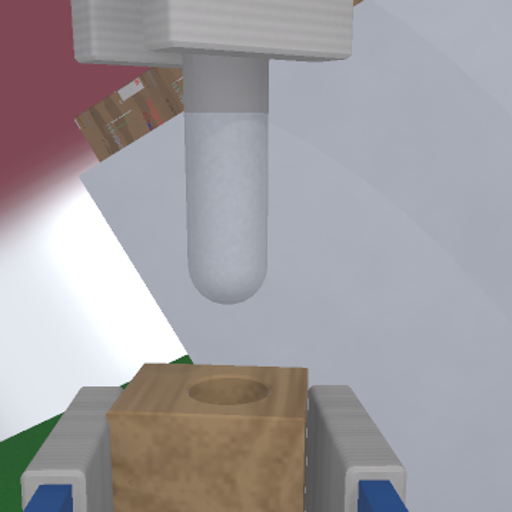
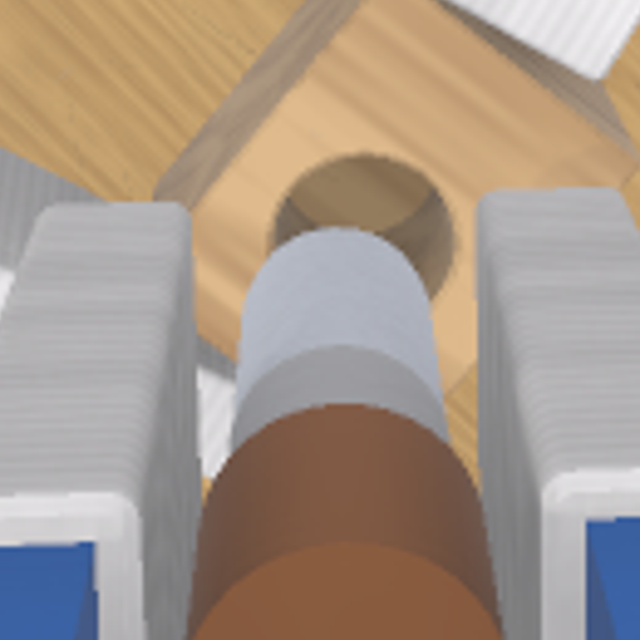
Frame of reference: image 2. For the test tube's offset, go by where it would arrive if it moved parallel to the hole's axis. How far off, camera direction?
1 mm too close to the camera.
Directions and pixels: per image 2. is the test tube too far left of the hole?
yes
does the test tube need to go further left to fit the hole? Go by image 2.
no
